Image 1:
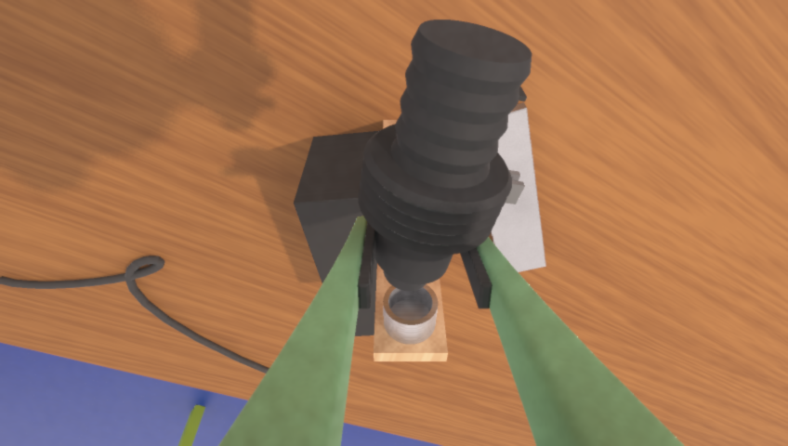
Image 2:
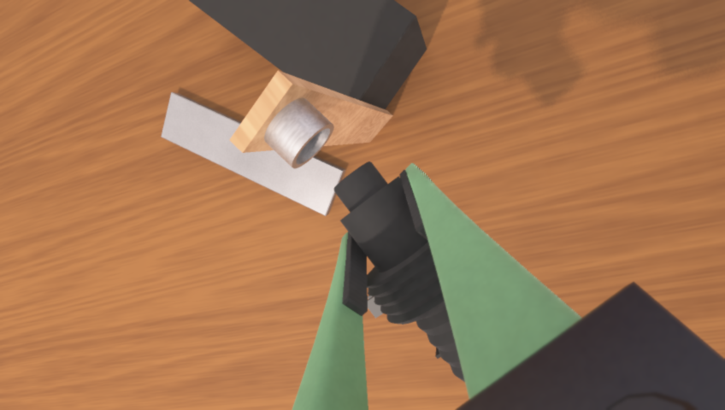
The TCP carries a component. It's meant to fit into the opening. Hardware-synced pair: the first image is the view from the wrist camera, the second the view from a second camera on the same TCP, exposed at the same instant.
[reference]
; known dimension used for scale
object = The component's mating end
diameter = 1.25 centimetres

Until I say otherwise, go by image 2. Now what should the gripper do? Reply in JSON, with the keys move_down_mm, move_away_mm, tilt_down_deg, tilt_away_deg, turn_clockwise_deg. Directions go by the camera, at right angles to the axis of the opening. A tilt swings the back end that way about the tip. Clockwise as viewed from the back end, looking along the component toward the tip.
{"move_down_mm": 1.5, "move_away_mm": 0.7, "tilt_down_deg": -9, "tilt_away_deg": -2, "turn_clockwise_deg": 0}
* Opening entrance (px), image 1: (410, 301)
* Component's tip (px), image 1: (405, 273)
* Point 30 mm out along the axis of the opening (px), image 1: (414, 225)
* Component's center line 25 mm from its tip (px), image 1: (427, 201)
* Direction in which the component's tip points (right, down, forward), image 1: [-0.17, 0.72, 0.67]
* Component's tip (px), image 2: (351, 175)
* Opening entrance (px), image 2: (313, 146)
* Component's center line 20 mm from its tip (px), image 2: (397, 235)
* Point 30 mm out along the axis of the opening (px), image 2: (395, 224)
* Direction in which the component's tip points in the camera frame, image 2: [-0.60, -0.80, 0.01]
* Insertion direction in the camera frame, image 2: [-0.72, -0.69, 0.05]
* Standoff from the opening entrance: 12.9 mm
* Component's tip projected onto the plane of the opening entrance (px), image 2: (316, 142)
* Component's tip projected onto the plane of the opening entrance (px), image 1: (404, 302)
